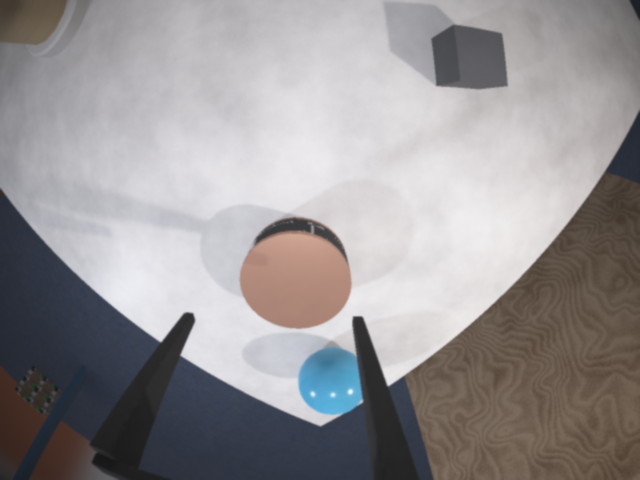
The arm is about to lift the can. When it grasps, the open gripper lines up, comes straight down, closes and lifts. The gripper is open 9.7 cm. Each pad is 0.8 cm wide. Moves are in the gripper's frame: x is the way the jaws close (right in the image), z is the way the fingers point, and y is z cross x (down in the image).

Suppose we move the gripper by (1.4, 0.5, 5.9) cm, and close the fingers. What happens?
It's held firmly, and lifts cleanly.
